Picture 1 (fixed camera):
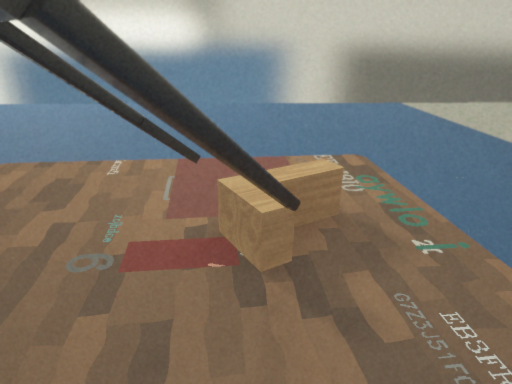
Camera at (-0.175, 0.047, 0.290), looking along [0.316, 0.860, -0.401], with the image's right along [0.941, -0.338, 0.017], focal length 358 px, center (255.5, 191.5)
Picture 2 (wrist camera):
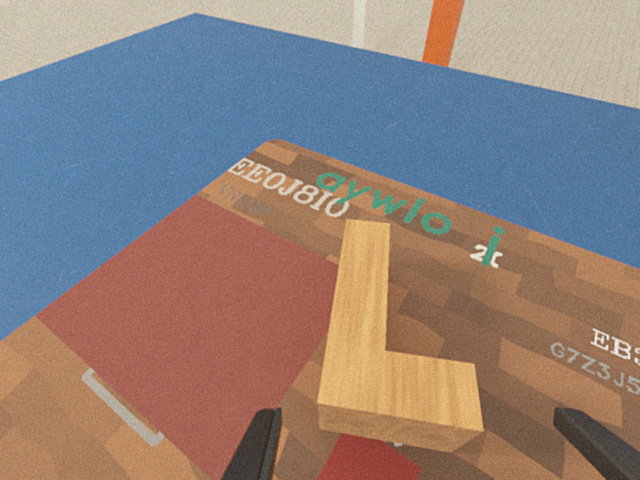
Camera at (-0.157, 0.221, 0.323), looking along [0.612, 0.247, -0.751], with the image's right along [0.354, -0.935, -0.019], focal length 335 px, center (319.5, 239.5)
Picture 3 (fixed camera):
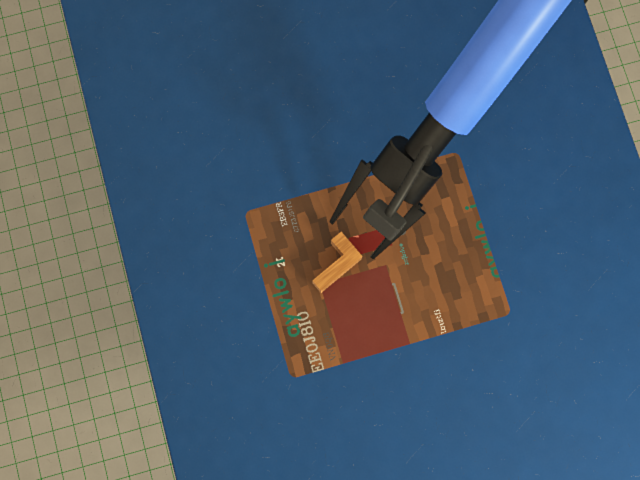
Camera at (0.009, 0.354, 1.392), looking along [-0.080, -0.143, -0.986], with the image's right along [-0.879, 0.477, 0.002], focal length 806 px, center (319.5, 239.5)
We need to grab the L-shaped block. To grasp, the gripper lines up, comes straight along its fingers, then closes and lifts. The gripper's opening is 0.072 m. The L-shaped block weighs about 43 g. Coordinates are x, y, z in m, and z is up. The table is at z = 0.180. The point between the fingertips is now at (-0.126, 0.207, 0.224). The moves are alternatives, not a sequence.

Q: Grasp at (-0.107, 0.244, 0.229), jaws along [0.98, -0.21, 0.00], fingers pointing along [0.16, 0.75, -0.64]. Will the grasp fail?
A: Yes.

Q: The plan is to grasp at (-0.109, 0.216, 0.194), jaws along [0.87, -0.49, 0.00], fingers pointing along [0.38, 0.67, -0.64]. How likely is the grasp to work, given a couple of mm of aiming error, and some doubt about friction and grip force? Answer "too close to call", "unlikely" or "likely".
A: likely

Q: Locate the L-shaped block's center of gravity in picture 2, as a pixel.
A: (372, 337)

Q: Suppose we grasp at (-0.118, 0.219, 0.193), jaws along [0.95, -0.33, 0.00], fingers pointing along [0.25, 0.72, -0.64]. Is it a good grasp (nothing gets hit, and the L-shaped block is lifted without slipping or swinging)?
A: Yes

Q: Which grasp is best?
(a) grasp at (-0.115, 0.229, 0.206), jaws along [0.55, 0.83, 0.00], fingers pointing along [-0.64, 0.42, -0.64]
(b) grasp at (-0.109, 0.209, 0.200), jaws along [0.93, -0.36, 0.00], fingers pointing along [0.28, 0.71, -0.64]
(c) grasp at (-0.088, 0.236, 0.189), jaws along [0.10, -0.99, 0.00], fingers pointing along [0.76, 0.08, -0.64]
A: (b)

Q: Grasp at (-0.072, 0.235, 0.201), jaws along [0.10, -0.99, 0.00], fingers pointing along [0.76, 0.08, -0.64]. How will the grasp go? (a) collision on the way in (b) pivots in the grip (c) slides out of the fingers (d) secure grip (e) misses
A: d

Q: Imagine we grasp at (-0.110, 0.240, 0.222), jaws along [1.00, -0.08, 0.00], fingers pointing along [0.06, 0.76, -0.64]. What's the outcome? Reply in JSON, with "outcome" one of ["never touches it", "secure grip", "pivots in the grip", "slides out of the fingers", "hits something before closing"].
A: {"outcome": "never touches it"}

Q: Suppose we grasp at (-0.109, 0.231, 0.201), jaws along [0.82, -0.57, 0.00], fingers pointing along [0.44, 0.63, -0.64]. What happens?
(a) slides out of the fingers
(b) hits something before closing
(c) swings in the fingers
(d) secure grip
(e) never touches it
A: d

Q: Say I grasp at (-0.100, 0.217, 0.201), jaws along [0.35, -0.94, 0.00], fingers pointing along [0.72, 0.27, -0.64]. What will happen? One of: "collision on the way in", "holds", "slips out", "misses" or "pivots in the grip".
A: holds
